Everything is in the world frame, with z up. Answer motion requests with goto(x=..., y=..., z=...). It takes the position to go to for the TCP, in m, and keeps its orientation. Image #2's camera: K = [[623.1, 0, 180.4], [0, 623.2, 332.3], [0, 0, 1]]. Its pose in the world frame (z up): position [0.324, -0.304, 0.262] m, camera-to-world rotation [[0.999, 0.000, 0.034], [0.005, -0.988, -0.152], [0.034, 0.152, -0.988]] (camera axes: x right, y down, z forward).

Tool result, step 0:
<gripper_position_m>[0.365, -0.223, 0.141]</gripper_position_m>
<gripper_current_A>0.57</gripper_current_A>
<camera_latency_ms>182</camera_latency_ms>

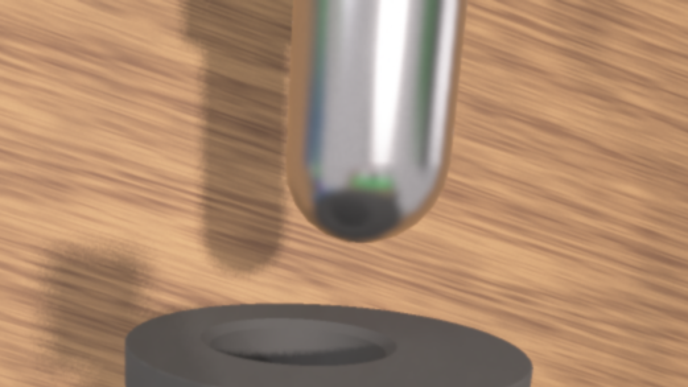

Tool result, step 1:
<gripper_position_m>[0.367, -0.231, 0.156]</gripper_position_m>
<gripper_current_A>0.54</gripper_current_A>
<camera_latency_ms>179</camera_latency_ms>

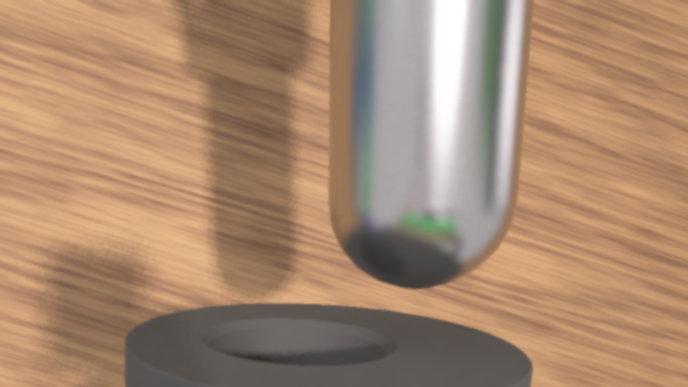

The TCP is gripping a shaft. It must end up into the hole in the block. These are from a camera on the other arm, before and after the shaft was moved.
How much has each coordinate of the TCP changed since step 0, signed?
[0.002, -0.008, 0.015]
